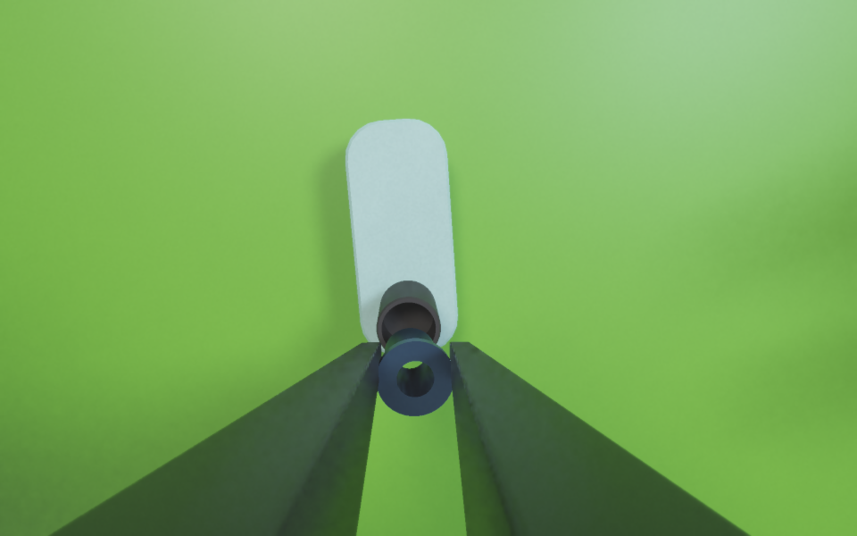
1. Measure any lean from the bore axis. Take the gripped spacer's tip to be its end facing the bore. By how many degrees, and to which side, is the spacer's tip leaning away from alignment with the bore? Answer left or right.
3 degrees, left
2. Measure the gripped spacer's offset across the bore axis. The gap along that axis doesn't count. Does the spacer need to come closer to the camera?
Yes.
